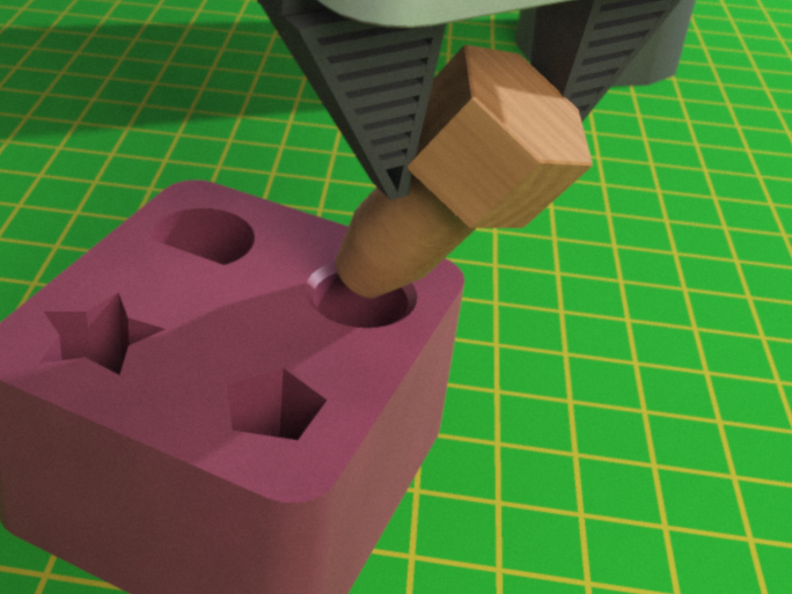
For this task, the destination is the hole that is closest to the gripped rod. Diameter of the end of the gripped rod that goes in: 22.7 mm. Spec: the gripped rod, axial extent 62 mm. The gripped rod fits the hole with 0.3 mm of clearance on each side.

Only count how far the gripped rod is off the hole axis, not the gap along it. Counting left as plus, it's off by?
1 mm
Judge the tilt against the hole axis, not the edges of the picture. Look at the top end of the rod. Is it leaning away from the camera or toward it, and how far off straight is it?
Toward the camera, 8 degrees
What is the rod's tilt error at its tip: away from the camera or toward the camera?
The tip is off by 8° away from the camera.
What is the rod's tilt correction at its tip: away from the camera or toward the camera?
The tip needs 8° toward the camera.
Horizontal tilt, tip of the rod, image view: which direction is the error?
Left
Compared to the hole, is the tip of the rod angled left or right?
Left.
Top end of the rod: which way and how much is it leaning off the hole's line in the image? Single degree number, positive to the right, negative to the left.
30°
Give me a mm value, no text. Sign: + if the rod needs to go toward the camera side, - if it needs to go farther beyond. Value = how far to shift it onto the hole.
1
